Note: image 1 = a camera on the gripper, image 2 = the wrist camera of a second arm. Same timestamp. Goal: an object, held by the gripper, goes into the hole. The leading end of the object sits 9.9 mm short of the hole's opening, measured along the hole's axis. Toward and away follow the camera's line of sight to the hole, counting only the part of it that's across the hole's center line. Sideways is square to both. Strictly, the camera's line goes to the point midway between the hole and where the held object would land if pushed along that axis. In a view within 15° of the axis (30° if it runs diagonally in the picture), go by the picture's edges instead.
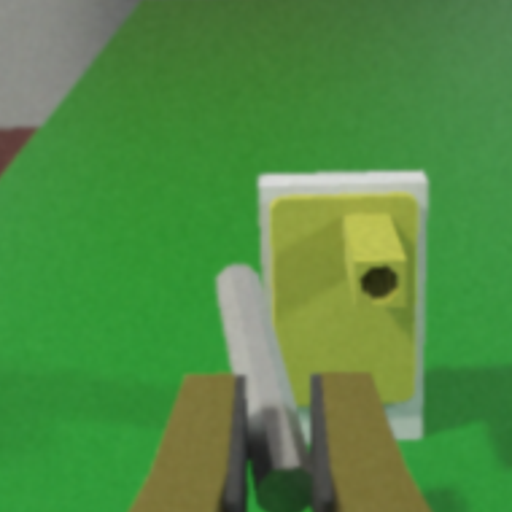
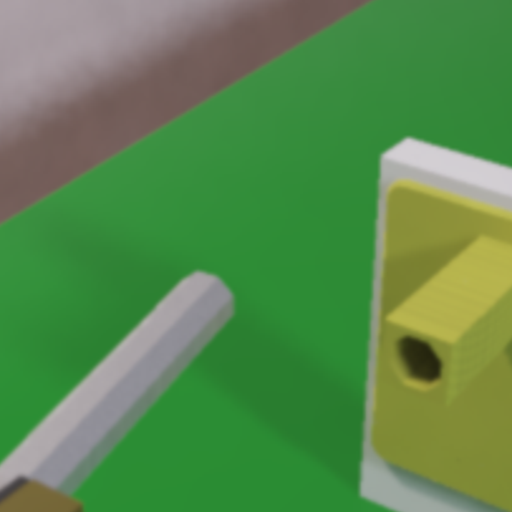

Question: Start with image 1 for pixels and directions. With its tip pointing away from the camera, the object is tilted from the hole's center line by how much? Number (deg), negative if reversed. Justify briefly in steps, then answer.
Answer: If it were straight, the object would be seen about 23° from end-on
It's seen about 27° from end-on
Its tail end leans 27 - 23 = 4° away from the camera, so its tip points toward the camera
Answer: -4
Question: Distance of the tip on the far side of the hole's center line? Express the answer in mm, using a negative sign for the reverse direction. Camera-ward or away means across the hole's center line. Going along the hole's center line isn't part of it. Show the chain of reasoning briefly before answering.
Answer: Image 1: tip at (237, 284), hole at (380, 284)
Image 2: tip at (207, 297), hole at (415, 363)
Let g be the gap along the axis, d the offset away from image 1's camera, and s the offset to the right in image 1
s ≈ -30.2 mm
In image 1 it looks -7.8 mm out along the axis: 0.4 g + 0.9 d + 0.17 s = -7.8
In image 2 it looks 15.9 mm out along the axis: 0.67 g + 0.59 d - 0.45 s = 15.9
Solving: g = 10.0 mm, d = -7.4 mm
Answer: -7.4
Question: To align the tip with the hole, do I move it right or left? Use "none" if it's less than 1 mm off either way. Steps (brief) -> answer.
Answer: Tip at (237, 284), hole at (380, 284)
Gap along the axis ≈ 9.9 mm
Pushed straight in, it lands at (239, 266)
Its miss has a component of 138.1 px left
Scale that way ≈ 4.57 px/mm
Offset = 138.1 / 4.57 = 30.2 mm
Answer: Right
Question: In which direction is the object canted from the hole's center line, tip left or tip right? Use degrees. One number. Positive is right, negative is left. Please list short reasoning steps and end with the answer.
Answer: Tip at (237, 284)
50 mm back along its center line: (271, 425)
If it were straight, that would be at (224, 411)
The difference has a component of 44.2 px right
At about 6.47 px/mm, that's 44.2 / 6.47 = 6.8 mm
Its tail end leans asin(6.8 / 50) = 8° that way, so its tip points left
Answer: -8
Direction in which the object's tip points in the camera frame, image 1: [-0.19, -0.34, 0.92]
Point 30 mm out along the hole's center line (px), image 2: (304, 468)
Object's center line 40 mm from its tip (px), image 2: (55, 459)
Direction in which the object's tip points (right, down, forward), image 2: [0.38, -0.50, 0.78]
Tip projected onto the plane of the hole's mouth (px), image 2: (246, 270)
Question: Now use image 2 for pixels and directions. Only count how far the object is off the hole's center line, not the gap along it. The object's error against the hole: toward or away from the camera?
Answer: Away
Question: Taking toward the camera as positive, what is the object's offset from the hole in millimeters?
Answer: -15.4 mm
